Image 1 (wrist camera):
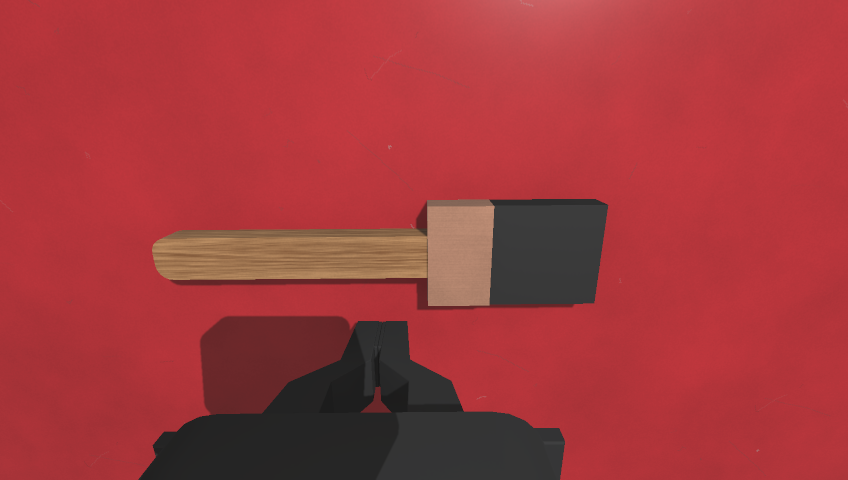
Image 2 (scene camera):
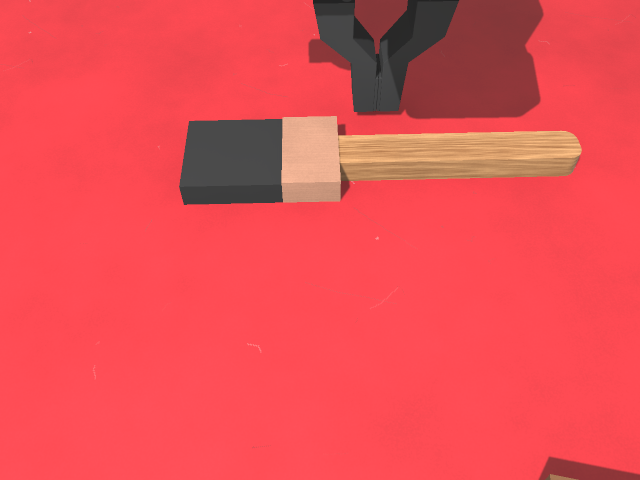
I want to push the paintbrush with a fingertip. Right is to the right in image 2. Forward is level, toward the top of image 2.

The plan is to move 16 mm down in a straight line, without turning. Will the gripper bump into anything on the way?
Yes.
